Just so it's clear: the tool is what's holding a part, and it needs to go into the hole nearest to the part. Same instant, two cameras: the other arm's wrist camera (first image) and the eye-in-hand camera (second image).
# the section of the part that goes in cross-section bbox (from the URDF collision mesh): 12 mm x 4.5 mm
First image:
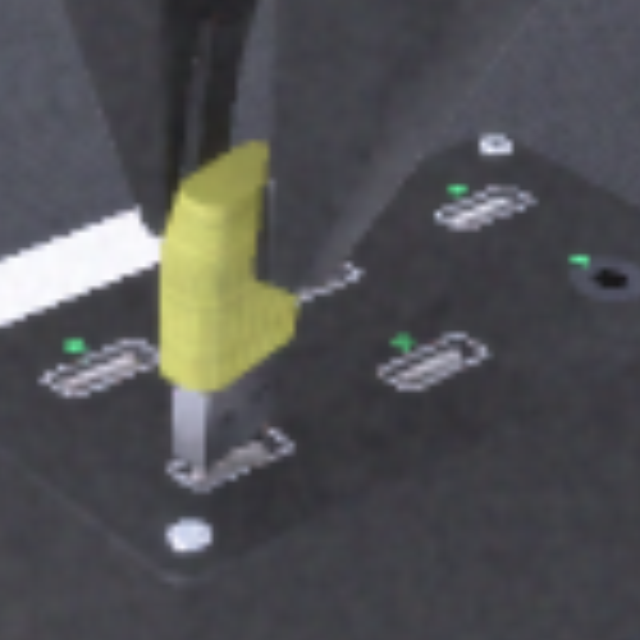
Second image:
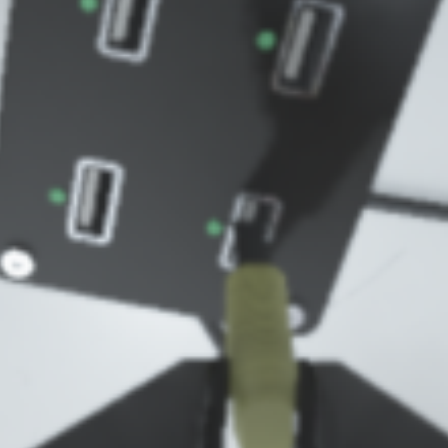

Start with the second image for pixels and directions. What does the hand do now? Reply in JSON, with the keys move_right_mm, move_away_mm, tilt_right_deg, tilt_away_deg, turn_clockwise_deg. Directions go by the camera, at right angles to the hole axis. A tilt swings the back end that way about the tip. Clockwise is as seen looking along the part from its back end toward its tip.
{"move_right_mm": 0.2, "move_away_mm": -0.9, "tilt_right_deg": -6, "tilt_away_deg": -2, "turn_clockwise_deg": 13}
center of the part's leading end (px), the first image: (223, 438)
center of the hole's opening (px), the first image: (231, 457)
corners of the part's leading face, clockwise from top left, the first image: (171, 456), (241, 403), (274, 421), (204, 475)
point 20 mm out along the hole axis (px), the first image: (227, 299)
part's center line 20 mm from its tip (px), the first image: (230, 287)
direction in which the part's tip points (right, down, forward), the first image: [-0.16, 0.71, 0.69]
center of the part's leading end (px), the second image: (248, 251)
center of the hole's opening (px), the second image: (250, 234)
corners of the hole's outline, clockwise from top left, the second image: (243, 195), (277, 203), (256, 270), (224, 263)
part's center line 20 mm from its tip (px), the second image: (258, 354)
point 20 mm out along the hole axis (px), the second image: (245, 330)
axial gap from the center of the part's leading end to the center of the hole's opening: 3 mm
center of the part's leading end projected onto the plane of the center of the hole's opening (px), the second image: (248, 239)
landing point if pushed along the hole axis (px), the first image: (224, 460)
